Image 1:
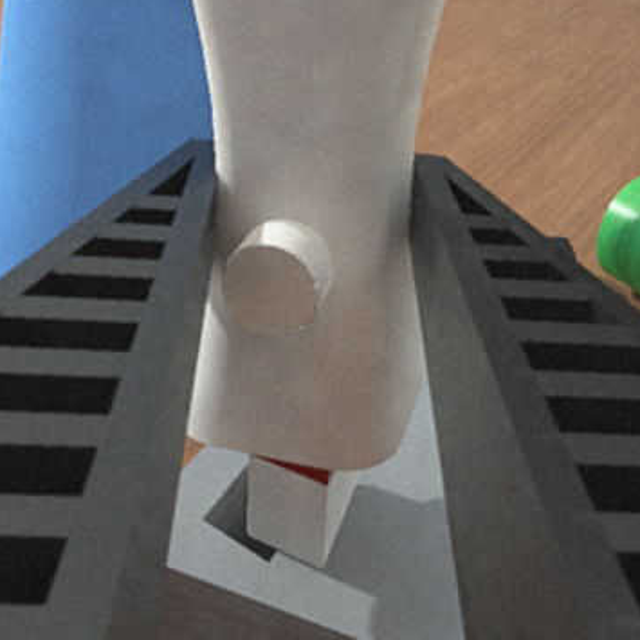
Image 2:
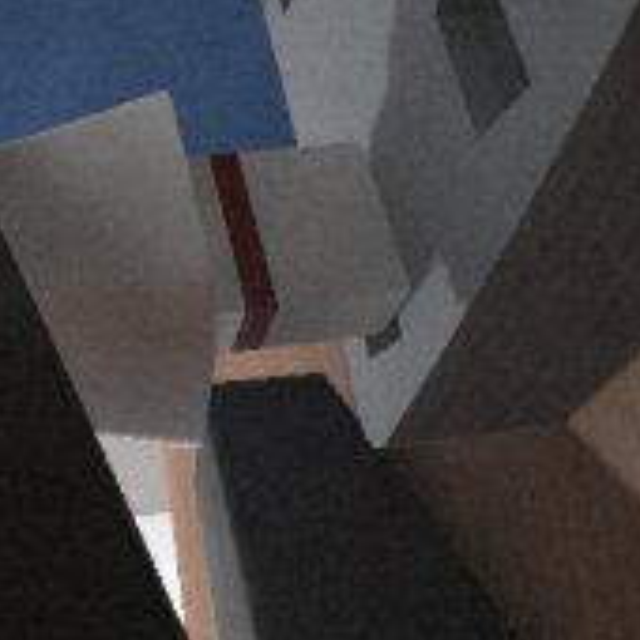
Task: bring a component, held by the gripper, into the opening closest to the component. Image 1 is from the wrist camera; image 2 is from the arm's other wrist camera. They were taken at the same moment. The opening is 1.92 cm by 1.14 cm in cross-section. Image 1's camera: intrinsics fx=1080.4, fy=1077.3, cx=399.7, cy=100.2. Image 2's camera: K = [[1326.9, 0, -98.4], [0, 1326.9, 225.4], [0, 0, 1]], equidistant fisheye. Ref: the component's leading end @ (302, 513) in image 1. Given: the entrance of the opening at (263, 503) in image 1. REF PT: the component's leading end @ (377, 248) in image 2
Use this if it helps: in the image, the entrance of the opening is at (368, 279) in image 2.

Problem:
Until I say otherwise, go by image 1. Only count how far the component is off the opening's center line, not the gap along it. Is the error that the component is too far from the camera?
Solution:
No
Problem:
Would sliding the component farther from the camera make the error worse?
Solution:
No
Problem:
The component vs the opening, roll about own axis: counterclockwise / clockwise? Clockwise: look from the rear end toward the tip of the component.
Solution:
counterclockwise
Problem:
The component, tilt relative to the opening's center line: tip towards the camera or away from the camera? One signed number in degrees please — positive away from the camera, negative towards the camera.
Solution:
0
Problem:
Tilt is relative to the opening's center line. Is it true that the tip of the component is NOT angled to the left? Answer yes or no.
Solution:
yes
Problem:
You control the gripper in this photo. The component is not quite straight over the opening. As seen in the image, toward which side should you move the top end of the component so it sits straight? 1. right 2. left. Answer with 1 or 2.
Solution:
1
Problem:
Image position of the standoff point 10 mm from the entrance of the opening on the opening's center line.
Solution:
(267, 441)
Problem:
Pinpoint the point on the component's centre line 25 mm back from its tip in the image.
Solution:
(310, 352)
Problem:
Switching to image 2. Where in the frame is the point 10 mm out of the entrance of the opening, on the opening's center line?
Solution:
(276, 287)
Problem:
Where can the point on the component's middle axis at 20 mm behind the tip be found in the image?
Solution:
(182, 270)
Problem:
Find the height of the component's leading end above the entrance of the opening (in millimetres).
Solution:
0.4
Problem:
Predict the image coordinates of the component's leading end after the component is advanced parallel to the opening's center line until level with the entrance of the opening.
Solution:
(381, 248)
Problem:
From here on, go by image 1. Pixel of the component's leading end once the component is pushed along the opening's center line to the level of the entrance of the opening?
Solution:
(302, 515)
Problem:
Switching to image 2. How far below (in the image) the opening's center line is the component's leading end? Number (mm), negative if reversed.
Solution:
-3.0
